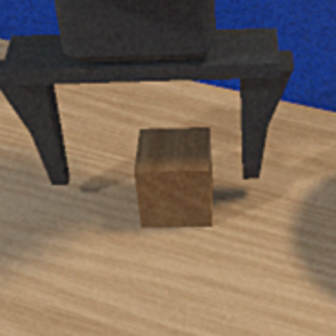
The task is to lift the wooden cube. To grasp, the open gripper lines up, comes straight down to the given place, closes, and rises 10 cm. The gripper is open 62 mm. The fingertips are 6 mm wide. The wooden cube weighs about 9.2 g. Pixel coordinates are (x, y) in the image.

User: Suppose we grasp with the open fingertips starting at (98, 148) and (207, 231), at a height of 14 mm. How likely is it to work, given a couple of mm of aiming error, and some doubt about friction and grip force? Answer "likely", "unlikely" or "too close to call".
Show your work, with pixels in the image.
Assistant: Way in: clear.
The fingers overlap it by 11 mm from their tips.
They meet a corner or a slope.
That's too steep for friction to hold.
Answer: unlikely
